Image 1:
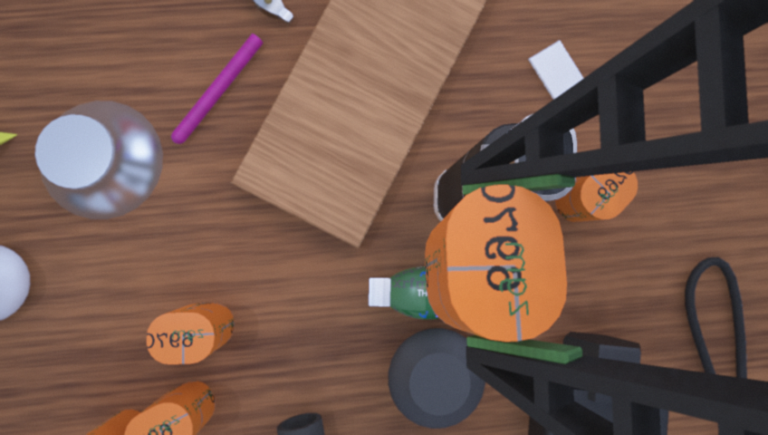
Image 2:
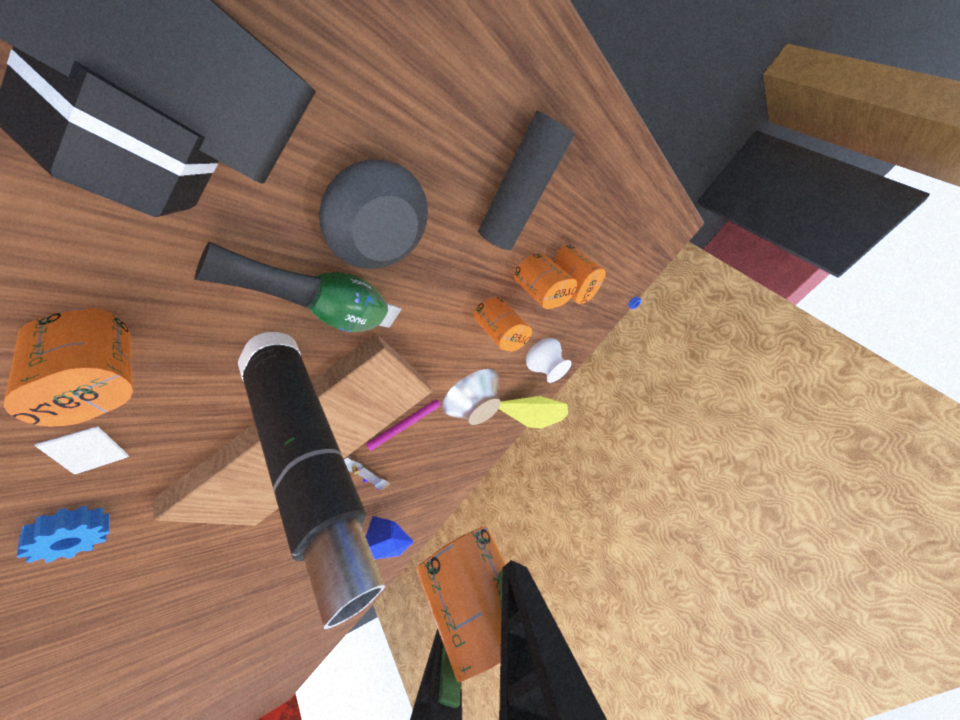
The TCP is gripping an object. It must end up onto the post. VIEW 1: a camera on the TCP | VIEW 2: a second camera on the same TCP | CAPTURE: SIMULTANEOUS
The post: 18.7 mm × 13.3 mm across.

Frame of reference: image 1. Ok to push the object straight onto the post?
Not yet. Swing the object's back end 7° down in the image, pivoting on its leading end. Turn it 2° clockwise, as seen from its back end. Move the object 20 mm up in the image and 21 mm away from the camera. Then guide it straight on.
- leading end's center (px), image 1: (469, 271)
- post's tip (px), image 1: (545, 156)
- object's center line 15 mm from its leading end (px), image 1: (487, 266)
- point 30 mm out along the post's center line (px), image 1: (620, 121)
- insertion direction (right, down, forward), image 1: [-0.06, 0.06, 1.00]
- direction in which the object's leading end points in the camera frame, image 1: [-0.06, 0.18, 0.98]
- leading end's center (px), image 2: (452, 546)
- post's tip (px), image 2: (355, 606)
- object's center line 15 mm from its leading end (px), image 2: (477, 605)
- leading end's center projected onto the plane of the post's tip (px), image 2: (448, 538)
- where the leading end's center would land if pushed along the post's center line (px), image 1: (466, 270)
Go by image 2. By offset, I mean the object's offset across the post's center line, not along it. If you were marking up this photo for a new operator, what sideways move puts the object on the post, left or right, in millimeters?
Left, 28 mm
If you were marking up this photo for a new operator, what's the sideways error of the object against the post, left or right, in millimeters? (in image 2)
Right, 28 mm
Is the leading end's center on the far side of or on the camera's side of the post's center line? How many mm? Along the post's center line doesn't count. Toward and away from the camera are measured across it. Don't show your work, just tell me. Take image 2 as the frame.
8 mm to the camera's side
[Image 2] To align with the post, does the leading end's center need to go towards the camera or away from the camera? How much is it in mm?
8 mm away
